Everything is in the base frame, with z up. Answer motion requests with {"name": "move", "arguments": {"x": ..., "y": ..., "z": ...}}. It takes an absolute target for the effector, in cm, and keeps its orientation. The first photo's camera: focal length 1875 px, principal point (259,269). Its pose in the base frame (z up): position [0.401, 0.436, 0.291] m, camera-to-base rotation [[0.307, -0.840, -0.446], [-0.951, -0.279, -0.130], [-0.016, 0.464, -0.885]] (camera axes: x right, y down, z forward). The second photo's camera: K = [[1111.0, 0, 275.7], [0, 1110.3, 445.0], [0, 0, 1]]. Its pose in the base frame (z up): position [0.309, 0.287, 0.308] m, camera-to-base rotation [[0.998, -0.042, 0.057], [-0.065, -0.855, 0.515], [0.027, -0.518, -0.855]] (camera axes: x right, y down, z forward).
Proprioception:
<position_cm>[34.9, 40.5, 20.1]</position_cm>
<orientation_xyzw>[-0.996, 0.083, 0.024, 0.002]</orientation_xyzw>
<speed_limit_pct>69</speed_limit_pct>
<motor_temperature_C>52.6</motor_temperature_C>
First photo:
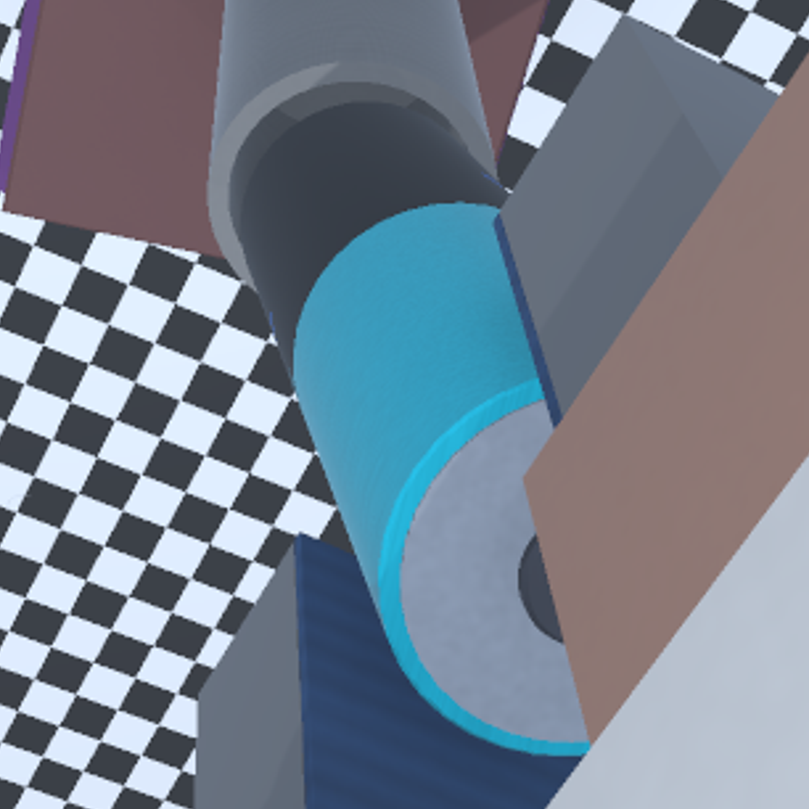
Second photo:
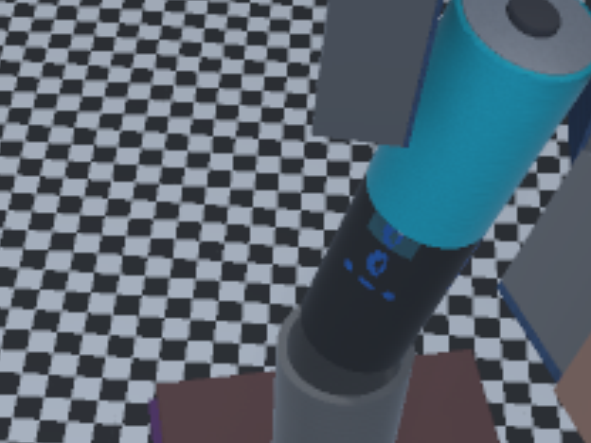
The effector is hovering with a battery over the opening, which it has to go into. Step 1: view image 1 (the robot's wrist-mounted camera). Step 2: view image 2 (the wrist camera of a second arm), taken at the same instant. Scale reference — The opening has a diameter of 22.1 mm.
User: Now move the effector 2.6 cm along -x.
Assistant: {"name": "move", "arguments": {"x": 32.3, "y": 40.5, "z": 20.1}}
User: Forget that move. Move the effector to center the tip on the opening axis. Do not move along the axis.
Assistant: {"name": "move", "arguments": {"x": 34.8, "y": 40.5, "z": 20.1}}
